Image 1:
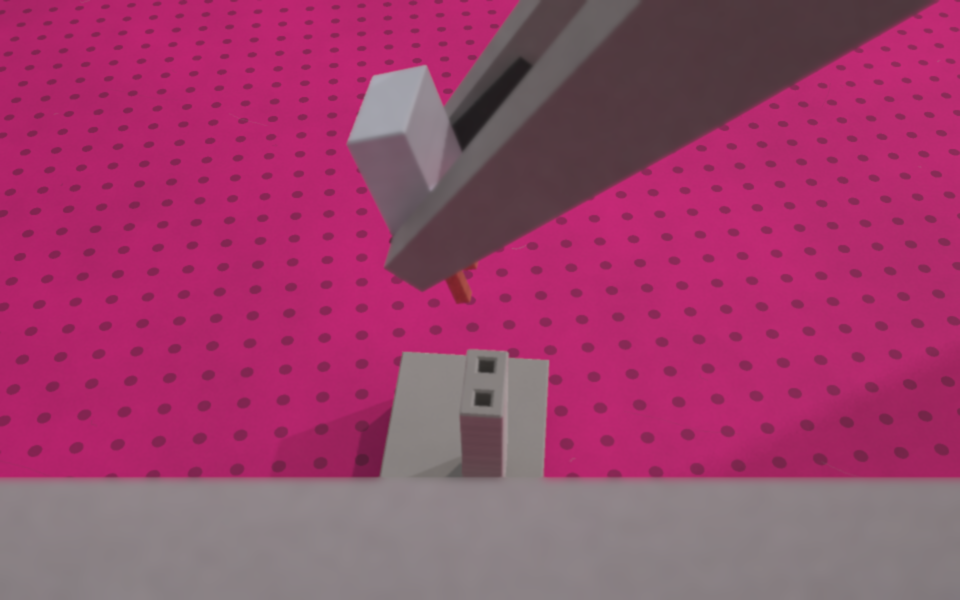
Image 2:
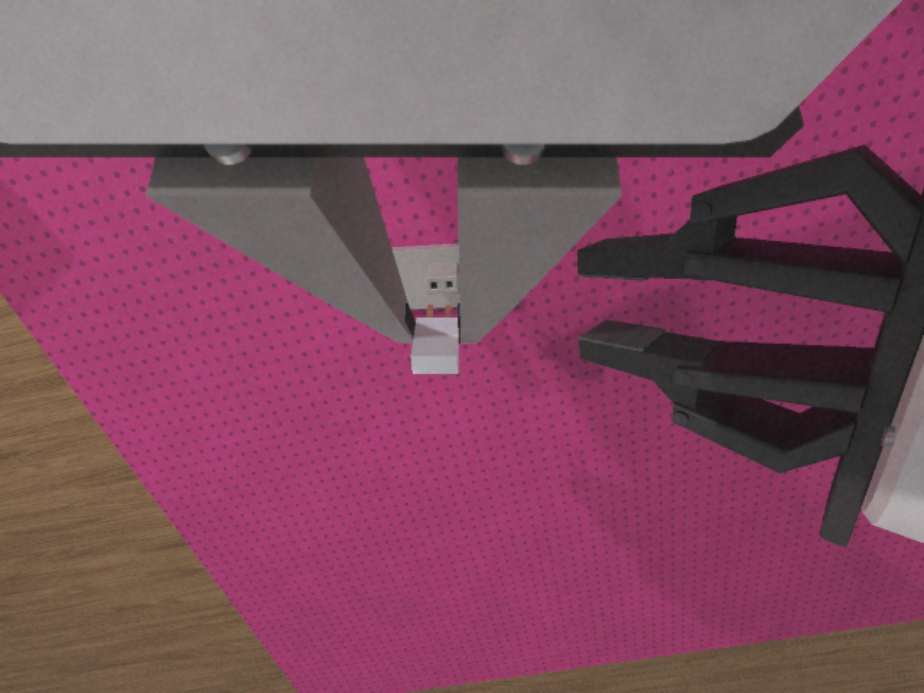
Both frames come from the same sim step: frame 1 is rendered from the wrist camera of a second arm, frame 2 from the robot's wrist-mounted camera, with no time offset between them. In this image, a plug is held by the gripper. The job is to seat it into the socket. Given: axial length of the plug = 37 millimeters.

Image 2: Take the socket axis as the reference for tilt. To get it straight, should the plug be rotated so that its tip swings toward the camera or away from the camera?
Away from the camera
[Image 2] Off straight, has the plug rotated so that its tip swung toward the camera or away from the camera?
Toward the camera
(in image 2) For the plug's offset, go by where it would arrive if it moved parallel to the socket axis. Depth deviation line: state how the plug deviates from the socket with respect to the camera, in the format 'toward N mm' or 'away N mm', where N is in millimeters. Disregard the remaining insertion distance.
away 2.6 mm
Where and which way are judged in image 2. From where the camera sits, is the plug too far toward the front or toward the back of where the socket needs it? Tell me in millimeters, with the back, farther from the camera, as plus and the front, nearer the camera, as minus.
+2.6 mm
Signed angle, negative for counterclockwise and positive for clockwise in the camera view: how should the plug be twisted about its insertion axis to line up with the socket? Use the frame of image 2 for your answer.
-3.1°
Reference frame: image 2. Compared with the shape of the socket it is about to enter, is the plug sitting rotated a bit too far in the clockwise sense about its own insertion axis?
Yes
